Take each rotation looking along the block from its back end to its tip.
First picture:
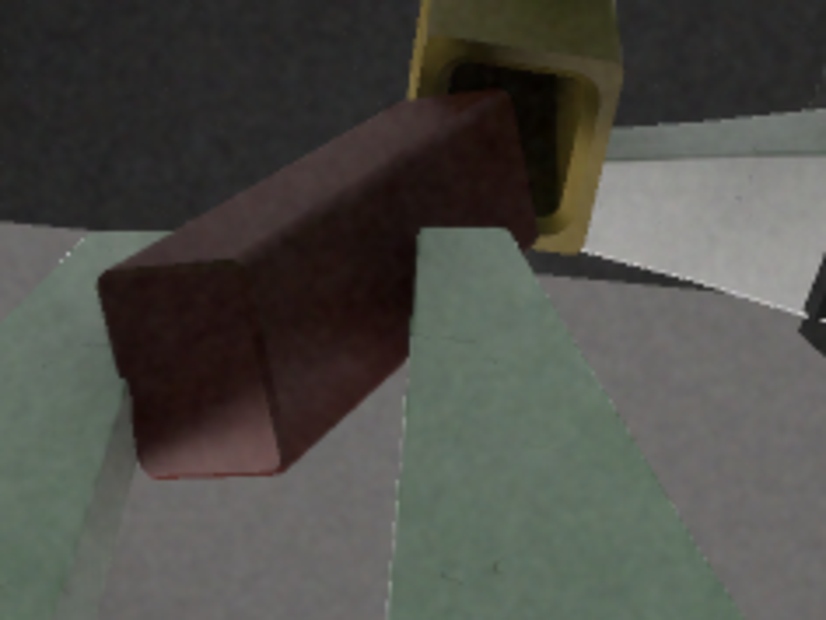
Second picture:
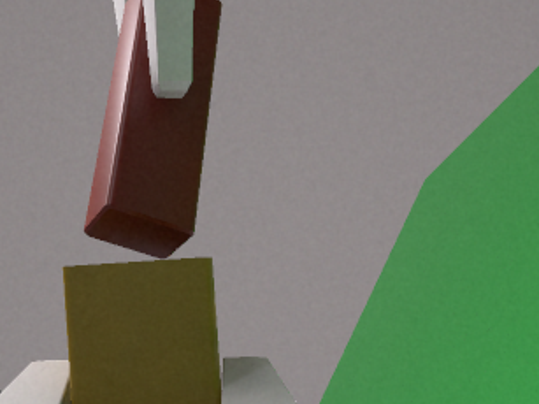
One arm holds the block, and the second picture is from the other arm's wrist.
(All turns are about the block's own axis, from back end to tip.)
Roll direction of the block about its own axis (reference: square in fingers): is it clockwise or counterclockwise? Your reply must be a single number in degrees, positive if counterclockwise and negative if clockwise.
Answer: 11.4

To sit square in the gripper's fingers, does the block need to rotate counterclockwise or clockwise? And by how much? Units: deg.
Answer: 11.4 degrees clockwise
